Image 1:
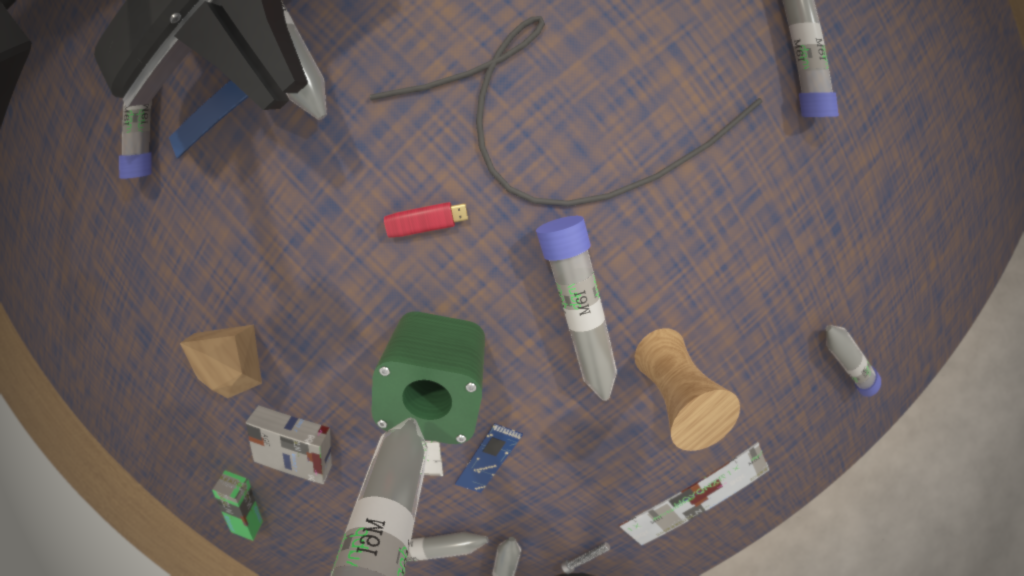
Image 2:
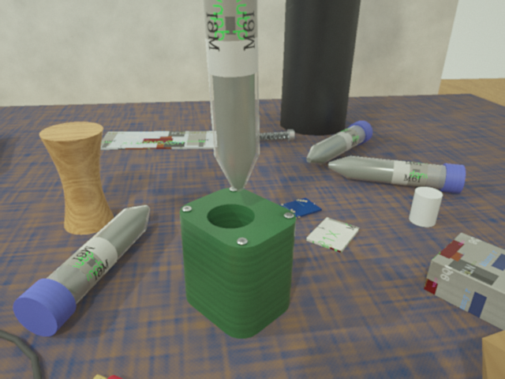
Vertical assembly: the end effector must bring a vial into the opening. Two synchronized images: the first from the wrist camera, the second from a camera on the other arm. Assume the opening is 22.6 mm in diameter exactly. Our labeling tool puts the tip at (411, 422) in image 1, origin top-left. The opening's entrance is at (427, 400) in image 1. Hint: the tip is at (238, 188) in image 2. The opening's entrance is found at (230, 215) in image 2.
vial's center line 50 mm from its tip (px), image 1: (385, 512)
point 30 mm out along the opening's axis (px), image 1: (415, 446)
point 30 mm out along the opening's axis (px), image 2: (230, 156)
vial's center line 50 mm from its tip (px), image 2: (233, 75)
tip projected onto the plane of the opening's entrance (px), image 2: (238, 218)
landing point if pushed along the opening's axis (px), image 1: (417, 400)

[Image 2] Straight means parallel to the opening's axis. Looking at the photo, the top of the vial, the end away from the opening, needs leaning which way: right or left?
right

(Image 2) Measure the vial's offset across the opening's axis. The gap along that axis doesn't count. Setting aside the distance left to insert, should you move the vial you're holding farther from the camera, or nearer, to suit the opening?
Farther

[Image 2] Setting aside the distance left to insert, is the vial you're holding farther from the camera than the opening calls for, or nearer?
Nearer

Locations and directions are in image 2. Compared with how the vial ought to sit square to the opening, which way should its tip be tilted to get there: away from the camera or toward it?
Toward it

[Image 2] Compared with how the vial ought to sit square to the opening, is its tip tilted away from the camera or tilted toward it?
Away from the camera

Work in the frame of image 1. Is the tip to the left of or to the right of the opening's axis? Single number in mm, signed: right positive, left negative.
-4

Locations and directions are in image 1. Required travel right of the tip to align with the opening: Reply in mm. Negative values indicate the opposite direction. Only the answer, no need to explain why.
4
